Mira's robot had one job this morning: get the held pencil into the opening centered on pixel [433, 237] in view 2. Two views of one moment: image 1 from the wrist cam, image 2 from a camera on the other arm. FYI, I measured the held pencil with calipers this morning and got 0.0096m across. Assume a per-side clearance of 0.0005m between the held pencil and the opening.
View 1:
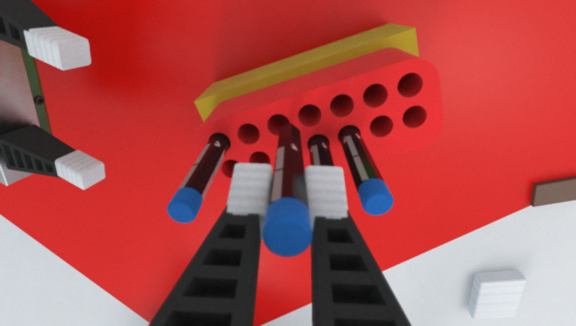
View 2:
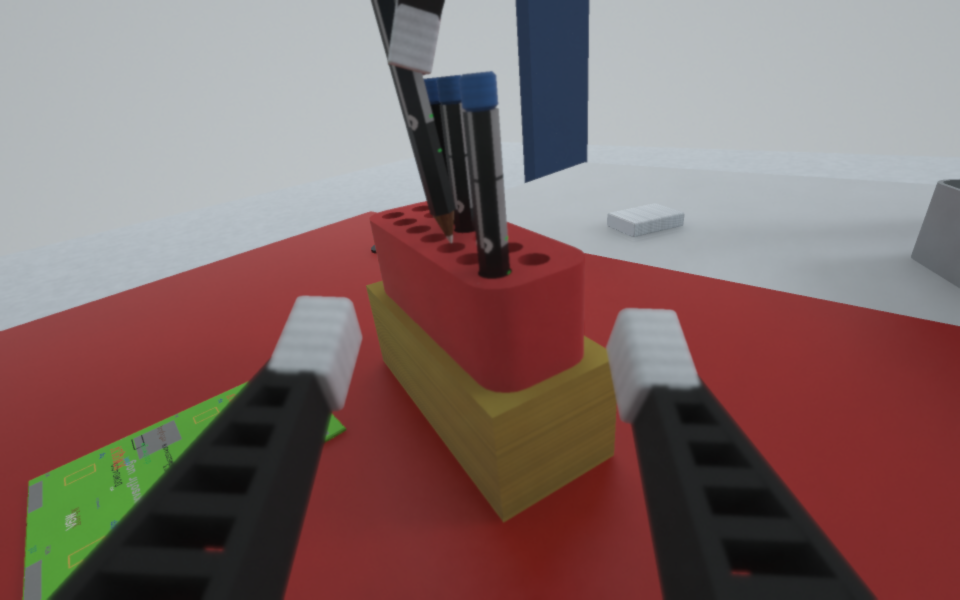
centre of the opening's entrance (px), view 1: (309, 115)
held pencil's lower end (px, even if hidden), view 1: (289, 127)
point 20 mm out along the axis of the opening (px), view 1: (311, 131)
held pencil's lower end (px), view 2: (451, 242)
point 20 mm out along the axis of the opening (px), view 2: (426, 186)
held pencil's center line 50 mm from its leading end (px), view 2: (413, 99)
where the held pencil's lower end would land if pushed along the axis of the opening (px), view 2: (451, 243)
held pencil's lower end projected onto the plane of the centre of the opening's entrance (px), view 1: (289, 126)

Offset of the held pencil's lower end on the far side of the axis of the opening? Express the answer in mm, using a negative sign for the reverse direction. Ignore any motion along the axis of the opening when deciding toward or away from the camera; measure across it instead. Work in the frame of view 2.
-8.6

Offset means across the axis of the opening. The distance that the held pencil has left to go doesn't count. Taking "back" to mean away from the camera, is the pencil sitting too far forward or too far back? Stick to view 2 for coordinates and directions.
too far forward

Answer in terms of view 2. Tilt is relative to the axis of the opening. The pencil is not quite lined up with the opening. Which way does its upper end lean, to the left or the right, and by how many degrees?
To the left, 7°

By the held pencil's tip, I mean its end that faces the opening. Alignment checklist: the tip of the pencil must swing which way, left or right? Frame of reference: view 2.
left

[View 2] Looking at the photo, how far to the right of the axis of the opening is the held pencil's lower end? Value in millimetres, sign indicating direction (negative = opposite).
6.4

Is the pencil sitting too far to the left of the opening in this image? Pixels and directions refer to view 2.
No

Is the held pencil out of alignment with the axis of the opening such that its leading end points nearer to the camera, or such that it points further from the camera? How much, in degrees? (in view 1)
further, 7°

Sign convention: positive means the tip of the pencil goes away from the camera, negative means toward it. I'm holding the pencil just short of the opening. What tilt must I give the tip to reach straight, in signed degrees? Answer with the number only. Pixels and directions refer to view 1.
-7

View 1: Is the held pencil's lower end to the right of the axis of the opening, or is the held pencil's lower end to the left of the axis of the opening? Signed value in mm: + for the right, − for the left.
-9.5

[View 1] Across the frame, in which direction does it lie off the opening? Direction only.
left
